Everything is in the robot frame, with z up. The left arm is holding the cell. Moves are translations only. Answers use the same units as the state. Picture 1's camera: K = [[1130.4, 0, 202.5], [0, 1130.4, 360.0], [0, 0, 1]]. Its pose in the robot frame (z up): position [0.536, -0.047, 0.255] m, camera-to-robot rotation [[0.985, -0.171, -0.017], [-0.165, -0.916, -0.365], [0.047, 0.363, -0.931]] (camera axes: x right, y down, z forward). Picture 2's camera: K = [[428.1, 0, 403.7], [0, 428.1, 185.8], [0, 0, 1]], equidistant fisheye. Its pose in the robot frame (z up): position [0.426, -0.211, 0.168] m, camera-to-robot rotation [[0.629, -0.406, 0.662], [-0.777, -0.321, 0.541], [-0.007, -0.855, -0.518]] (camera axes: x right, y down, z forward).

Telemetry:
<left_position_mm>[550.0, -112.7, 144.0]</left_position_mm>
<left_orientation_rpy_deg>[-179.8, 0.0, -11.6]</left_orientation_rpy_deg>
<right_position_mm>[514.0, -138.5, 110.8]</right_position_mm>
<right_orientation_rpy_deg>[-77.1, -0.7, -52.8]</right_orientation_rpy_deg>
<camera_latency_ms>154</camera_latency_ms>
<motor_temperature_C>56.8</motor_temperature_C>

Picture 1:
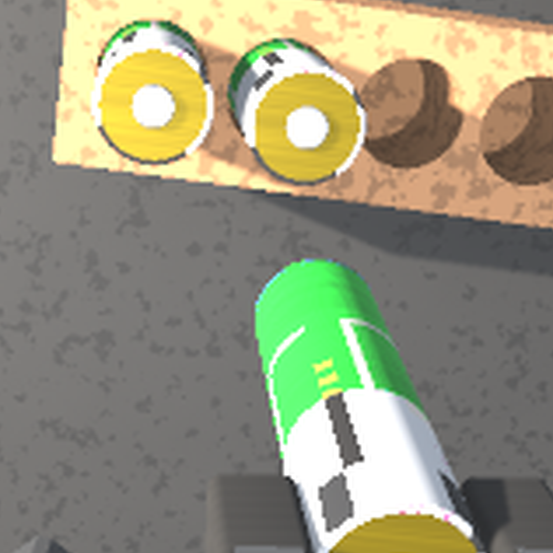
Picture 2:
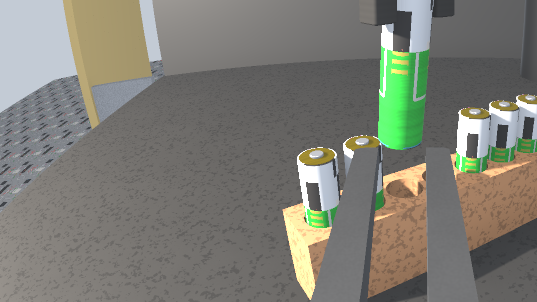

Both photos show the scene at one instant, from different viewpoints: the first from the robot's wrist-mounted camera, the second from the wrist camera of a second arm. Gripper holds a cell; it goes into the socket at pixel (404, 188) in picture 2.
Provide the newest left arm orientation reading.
[-179.8, 0.0, -11.6]
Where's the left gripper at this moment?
[550.0, -112.7, 144.0]
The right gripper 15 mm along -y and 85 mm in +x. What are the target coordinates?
[599.0, -153.5, 110.8]
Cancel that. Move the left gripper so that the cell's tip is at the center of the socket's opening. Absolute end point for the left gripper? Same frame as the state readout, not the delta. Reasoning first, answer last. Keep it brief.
Now at [550.0, -112.7, 144.0]
Move by [26.1, 19.0, -43.6]
x: 550.0 + 26.1 = 576.1
y: -112.7 + 19.0 = -93.7
z: 144.0 - 43.6 = 100.4
So: [576.1, -93.7, 100.4]
